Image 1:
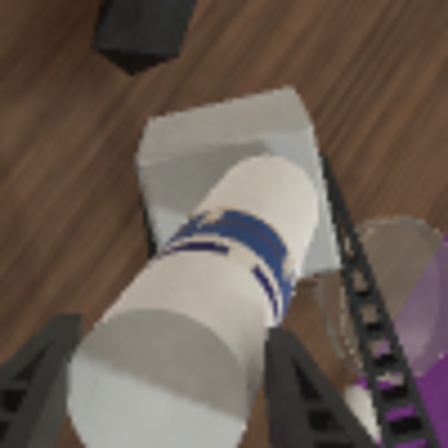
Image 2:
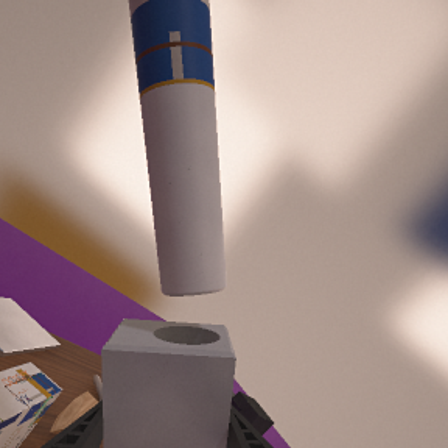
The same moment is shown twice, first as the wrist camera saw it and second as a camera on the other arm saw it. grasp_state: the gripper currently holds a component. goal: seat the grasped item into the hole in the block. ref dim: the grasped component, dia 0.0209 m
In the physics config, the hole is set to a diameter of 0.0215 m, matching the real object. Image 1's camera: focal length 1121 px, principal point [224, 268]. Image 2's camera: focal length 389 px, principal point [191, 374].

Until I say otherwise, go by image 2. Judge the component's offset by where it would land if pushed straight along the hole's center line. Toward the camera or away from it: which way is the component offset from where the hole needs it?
Away
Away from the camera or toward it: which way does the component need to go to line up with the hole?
toward
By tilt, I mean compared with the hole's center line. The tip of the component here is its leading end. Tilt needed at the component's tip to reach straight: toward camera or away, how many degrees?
Away, 3°
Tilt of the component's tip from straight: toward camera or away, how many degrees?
Toward, 3°
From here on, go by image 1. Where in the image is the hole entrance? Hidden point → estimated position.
[262, 214]
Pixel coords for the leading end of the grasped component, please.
[267, 206]
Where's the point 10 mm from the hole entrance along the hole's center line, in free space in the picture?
[264, 225]
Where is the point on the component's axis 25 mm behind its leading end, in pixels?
[251, 234]
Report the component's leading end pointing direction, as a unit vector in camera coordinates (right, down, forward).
[0.15, -0.26, 0.95]
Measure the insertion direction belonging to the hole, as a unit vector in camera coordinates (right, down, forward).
[-0.01, -0.28, 0.96]
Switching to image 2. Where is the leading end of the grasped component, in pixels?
[194, 292]
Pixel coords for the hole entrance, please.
[186, 334]
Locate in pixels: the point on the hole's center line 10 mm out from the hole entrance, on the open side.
[188, 303]
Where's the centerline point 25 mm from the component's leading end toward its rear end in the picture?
[186, 207]
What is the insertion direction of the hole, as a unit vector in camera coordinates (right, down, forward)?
[-0.06, 0.93, 0.37]
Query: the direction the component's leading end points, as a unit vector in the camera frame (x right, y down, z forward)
[0.09, 0.95, 0.31]
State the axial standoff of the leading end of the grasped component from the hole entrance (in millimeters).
13 mm
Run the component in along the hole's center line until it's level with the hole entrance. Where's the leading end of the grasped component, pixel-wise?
[191, 331]
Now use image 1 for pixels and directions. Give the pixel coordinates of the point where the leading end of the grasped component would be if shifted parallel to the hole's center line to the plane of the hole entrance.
[264, 192]
